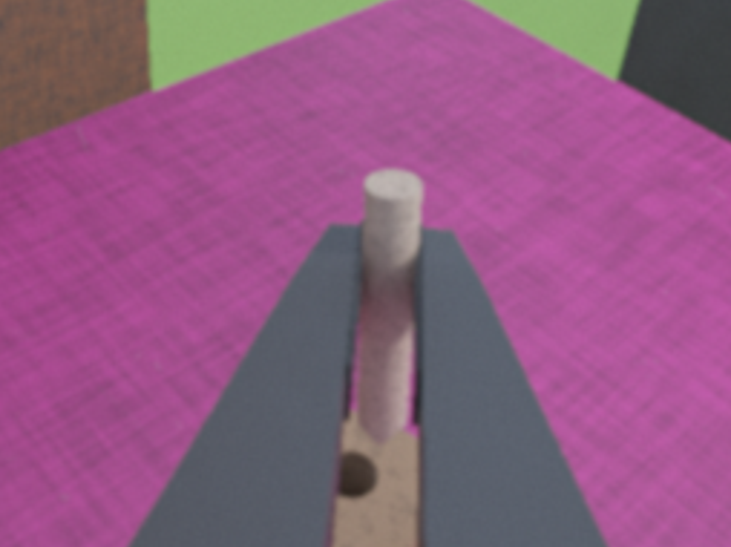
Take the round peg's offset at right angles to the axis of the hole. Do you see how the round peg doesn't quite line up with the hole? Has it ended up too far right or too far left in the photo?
It's ended up too far right.

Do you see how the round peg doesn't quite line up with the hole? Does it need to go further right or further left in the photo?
It needs to go further left.

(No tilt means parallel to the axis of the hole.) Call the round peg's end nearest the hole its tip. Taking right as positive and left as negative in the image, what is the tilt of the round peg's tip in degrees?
4°

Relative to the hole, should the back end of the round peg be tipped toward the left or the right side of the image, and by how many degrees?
Toward the right side, 4 degrees

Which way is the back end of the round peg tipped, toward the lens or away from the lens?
Away from the lens

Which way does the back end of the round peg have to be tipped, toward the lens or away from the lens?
Toward the lens
